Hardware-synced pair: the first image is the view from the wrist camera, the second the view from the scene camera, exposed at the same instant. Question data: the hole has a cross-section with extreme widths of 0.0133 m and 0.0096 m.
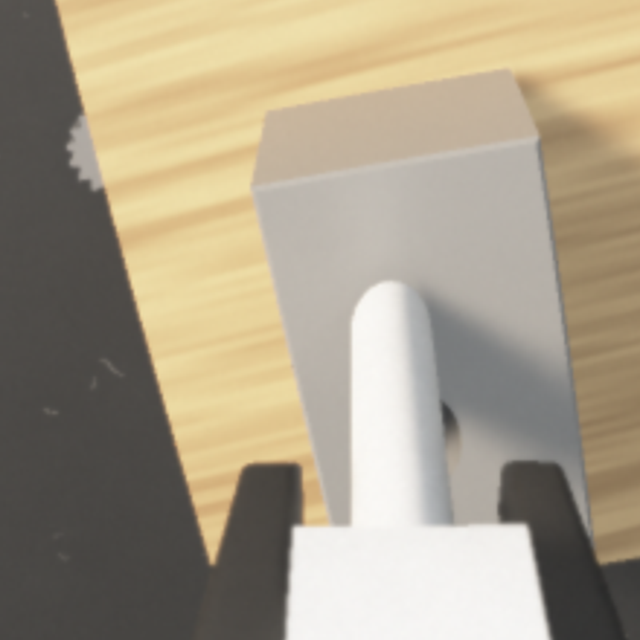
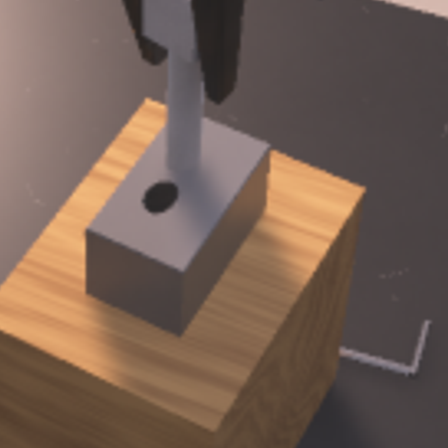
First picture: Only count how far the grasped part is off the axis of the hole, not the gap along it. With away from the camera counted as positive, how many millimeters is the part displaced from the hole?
-15.1 mm
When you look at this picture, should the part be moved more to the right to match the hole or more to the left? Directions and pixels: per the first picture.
right
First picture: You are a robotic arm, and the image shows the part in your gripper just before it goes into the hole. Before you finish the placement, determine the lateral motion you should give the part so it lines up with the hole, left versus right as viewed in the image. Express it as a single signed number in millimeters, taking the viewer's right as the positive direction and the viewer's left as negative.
+2.5 mm
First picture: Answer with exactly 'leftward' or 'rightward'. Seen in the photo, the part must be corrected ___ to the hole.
rightward
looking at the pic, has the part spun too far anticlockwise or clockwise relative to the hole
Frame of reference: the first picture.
clockwise
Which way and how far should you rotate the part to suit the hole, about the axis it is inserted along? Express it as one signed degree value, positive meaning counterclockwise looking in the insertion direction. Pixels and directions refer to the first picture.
+11°
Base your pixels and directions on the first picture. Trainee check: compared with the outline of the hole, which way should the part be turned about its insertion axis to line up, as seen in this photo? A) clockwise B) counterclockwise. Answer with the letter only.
B
